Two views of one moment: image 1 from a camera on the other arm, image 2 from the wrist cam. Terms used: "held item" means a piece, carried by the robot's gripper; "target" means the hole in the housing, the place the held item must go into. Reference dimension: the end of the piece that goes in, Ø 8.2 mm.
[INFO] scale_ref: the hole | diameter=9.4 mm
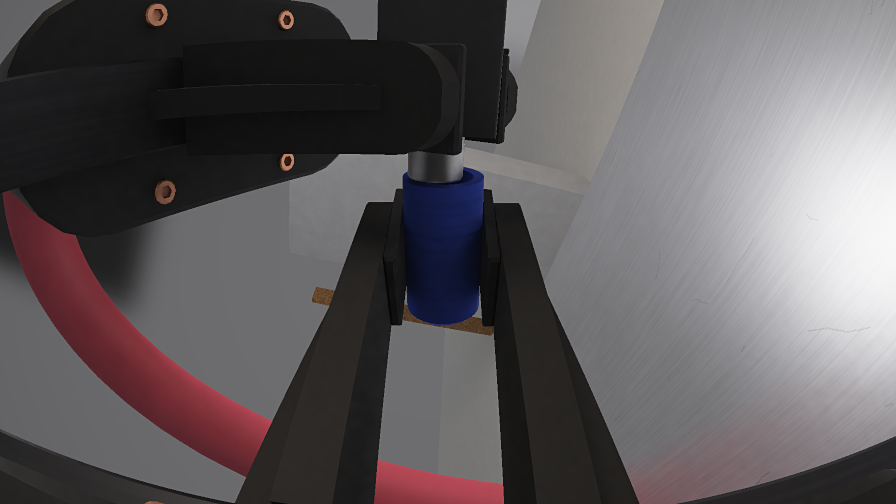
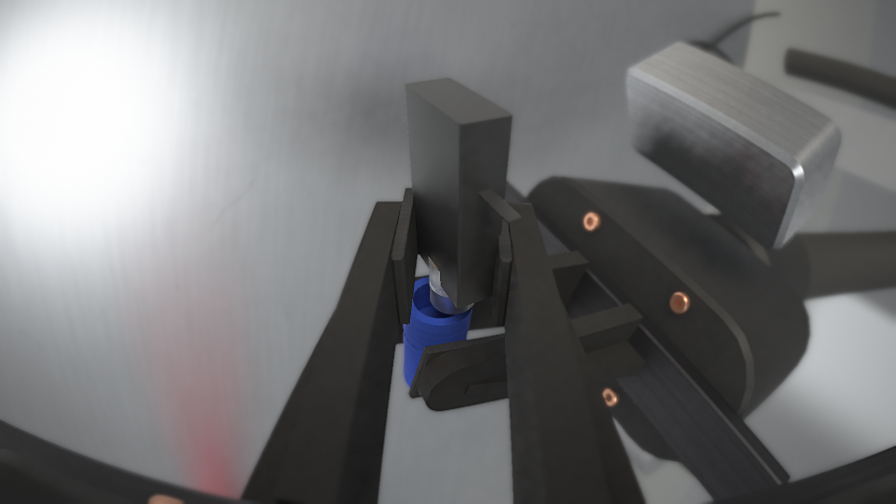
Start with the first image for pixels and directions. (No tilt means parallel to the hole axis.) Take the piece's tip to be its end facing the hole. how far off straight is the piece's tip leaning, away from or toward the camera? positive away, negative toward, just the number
-4°

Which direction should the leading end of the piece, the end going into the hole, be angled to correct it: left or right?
right

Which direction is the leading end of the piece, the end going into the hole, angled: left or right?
left

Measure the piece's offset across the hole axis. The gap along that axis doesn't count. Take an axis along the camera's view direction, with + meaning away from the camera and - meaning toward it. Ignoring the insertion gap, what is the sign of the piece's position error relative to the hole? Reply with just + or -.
-

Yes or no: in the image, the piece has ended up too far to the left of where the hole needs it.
Yes

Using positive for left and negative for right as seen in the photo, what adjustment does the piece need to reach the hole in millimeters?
-1.2 mm
